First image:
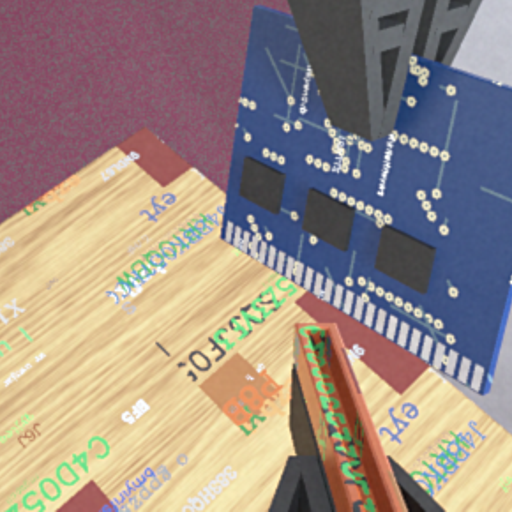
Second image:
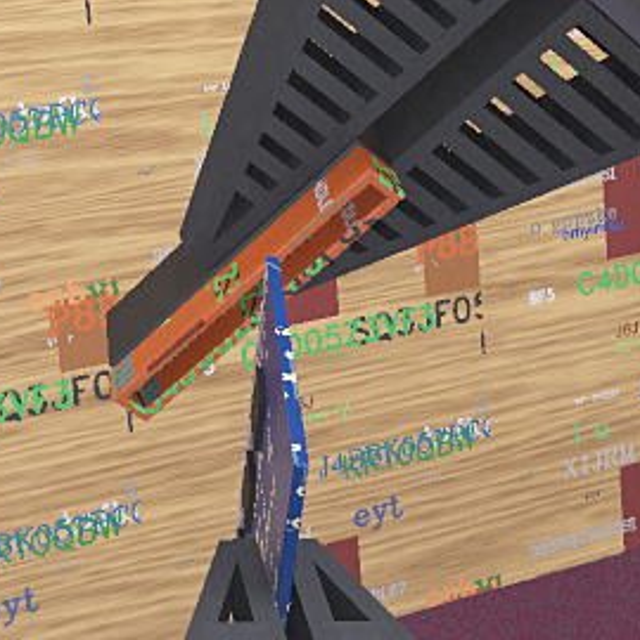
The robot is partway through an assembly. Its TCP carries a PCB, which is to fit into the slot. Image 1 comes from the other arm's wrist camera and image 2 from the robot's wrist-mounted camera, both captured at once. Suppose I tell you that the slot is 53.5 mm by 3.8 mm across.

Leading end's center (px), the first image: (337, 306)
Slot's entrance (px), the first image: (349, 421)
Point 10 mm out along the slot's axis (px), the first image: (354, 364)
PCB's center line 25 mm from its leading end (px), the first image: (366, 154)
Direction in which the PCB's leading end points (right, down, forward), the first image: [-0.10, 0.95, 0.30]
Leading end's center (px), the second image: (255, 406)
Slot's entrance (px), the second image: (251, 304)
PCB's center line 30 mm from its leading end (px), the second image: (270, 564)
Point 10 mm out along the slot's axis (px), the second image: (261, 347)
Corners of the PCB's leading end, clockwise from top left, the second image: (265, 258), (277, 259), (245, 538), (234, 537)
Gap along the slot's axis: 17.1 mm
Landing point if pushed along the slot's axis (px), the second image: (239, 329)
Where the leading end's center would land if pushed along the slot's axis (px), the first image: (330, 402)
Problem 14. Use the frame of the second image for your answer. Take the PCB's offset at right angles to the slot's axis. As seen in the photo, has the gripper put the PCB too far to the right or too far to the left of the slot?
It has put it too far to the left.
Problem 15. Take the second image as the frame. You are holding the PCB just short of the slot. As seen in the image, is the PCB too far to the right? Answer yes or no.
No
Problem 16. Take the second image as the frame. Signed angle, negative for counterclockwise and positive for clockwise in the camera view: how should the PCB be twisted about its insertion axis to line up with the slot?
38°
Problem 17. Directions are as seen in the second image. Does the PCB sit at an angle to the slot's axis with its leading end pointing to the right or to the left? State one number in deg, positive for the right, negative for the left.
+4
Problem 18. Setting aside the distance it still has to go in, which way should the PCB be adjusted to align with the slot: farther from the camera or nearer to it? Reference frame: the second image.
Nearer
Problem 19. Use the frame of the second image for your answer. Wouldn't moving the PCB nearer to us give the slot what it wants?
Yes
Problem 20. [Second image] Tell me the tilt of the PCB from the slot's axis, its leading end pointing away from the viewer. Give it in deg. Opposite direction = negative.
+5
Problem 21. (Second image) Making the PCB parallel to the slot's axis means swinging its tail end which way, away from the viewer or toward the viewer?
Away
